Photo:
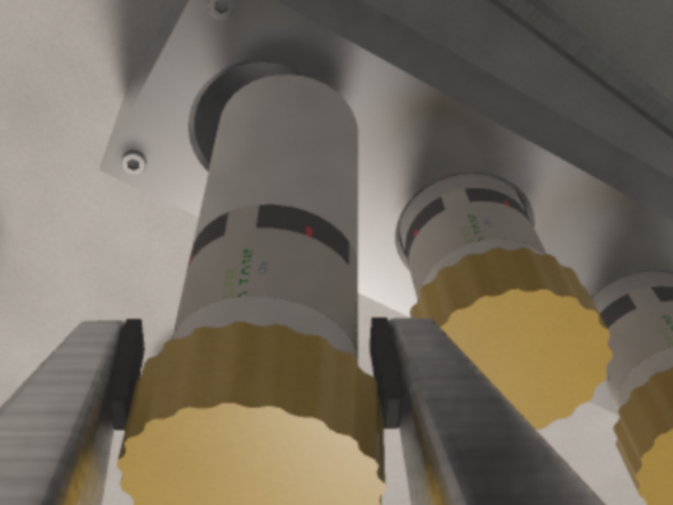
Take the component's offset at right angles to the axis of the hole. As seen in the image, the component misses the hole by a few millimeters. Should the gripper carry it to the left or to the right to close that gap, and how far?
To the left, 5.1 mm
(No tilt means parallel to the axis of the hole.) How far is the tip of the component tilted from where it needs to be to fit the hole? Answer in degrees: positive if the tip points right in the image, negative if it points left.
+5°
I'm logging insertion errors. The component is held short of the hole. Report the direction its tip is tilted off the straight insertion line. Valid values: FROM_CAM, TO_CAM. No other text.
TO_CAM
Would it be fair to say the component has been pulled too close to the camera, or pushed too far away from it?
pulled
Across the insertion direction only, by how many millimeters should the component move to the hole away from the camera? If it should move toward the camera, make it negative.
+3.0 mm
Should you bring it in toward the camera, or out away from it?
Out away from it
